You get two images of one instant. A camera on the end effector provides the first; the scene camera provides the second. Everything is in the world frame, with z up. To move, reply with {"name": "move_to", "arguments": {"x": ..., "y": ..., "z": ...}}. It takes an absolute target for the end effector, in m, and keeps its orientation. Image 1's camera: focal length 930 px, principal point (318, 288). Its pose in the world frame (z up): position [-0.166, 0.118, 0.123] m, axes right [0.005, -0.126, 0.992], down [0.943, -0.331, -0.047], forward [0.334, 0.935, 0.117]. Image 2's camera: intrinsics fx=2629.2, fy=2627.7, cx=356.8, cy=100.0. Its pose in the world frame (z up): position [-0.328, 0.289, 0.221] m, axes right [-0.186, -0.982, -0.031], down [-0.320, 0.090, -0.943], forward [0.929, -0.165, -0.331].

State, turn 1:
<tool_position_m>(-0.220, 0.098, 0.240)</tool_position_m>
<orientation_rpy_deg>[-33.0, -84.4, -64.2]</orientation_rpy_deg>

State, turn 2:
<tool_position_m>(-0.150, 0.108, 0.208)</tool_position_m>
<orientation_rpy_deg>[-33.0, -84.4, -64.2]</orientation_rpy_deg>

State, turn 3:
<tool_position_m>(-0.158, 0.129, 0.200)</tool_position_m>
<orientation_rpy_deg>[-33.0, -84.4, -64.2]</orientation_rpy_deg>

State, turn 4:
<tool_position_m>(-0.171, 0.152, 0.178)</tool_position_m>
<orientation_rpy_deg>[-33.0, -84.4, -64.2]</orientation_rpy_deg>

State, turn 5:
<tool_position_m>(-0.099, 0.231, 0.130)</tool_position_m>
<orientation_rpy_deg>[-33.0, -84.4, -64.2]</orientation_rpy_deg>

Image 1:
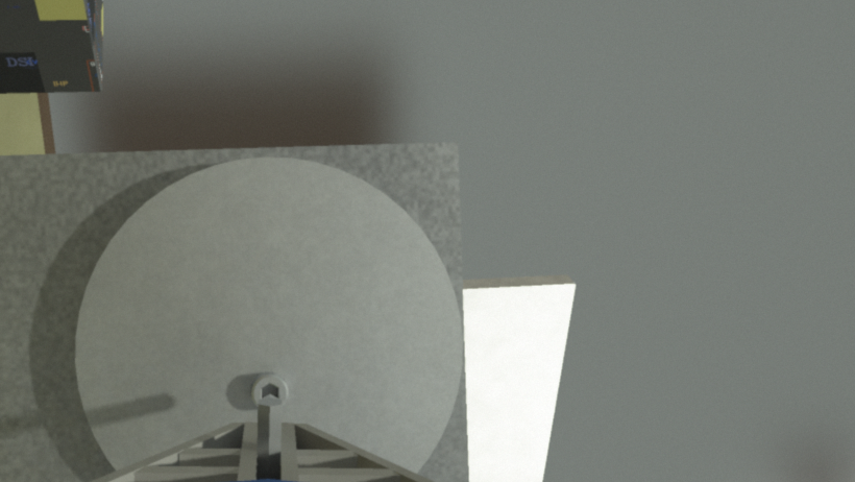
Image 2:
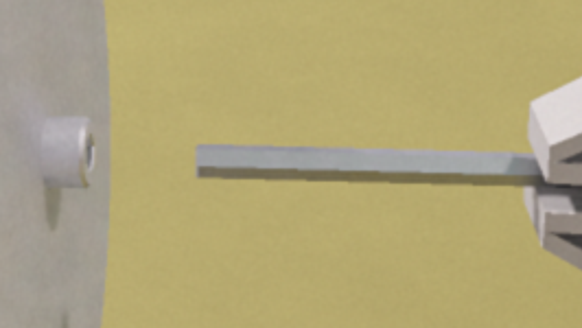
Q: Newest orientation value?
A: [-33.0, -84.4, -64.2]
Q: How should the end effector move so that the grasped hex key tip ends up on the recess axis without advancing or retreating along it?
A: {"name": "move_to", "arguments": {"x": -0.099, "y": 0.231, "z": 0.131}}
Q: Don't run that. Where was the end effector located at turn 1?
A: (-0.220, 0.098, 0.240)
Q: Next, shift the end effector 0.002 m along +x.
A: {"name": "move_to", "arguments": {"x": -0.097, "y": 0.231, "z": 0.130}}
